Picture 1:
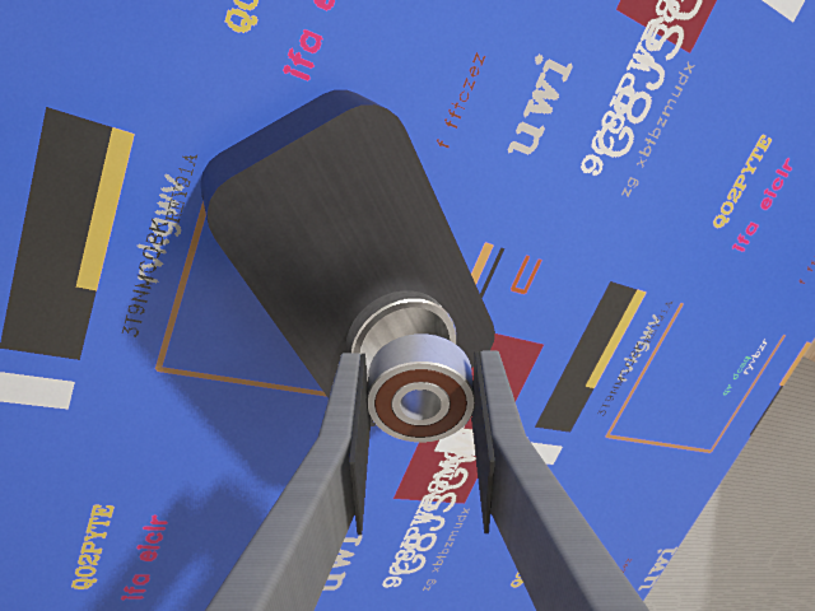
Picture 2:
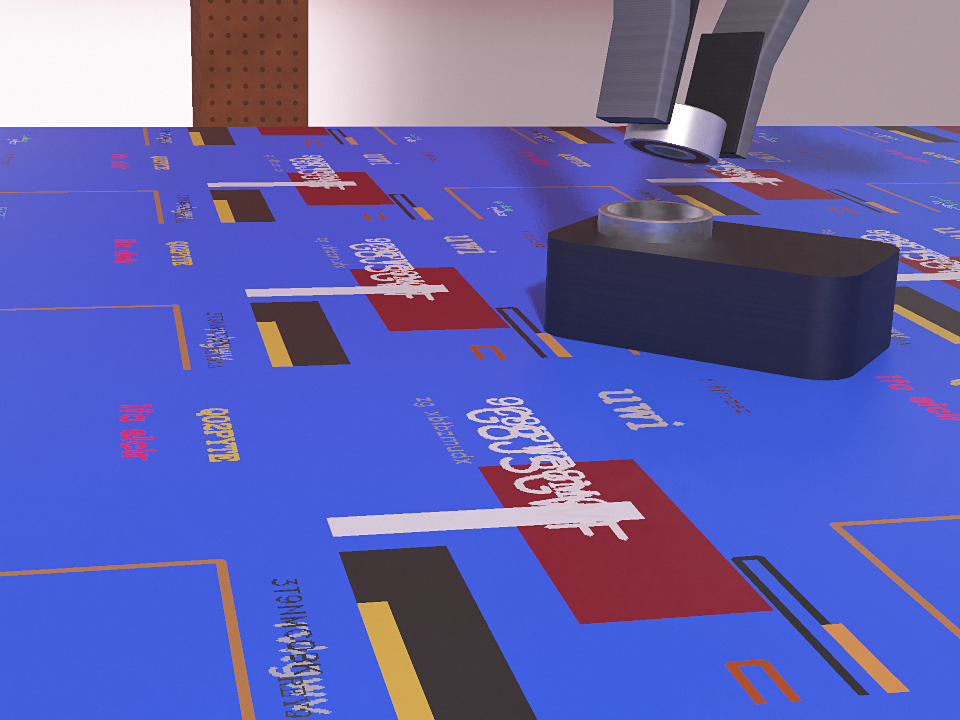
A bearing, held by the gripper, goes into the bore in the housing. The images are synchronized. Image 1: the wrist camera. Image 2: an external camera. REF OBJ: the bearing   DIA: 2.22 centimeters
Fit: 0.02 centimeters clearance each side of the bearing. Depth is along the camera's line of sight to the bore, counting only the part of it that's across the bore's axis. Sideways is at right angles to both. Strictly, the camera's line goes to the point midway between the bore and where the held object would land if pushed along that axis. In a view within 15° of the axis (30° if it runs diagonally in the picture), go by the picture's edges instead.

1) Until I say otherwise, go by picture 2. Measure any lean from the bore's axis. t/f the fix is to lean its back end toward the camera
true

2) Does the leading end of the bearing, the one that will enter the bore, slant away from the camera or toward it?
toward

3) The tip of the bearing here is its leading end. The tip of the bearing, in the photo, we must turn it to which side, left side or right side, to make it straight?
right

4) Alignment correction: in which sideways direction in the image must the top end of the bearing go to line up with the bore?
Left

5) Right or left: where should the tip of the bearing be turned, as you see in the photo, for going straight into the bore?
right

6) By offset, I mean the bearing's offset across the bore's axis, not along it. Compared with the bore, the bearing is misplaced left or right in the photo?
Right

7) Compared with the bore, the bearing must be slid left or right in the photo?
Left
